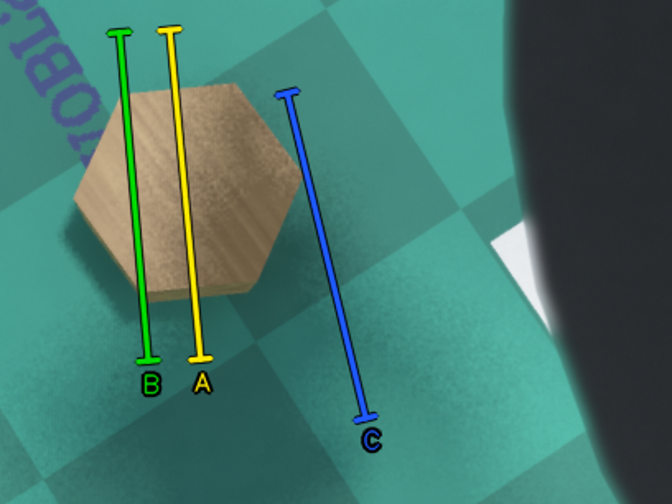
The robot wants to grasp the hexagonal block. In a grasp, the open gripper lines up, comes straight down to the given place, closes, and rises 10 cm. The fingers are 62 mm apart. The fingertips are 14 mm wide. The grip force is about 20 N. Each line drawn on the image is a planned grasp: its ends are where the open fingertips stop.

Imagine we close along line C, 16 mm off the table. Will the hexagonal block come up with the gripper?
No
